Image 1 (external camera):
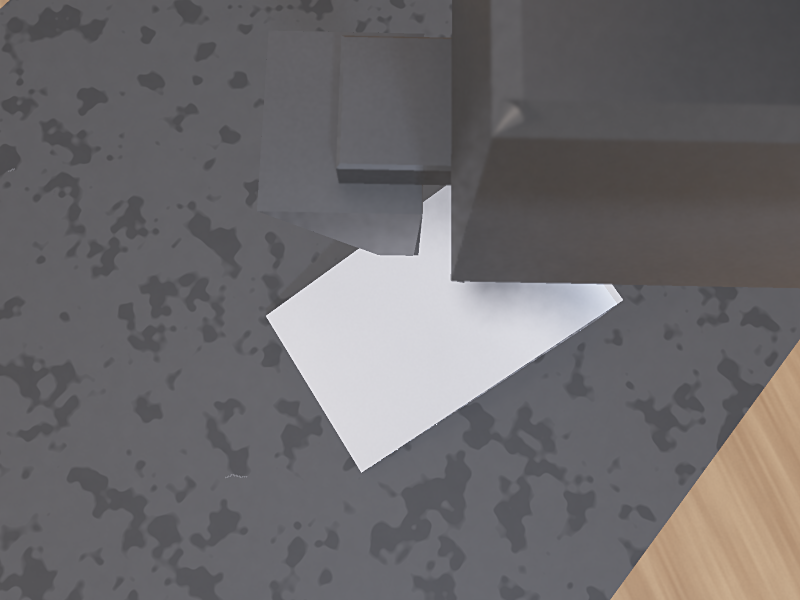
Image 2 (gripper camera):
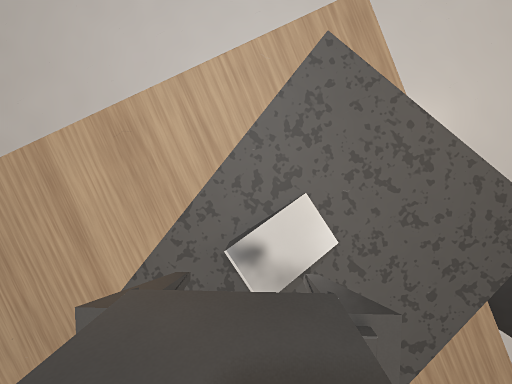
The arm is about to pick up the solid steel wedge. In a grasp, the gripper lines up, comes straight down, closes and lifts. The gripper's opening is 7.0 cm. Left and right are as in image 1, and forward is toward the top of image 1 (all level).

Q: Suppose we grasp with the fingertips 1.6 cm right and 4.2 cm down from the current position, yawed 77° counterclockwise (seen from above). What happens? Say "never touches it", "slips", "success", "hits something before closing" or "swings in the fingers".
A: never touches it
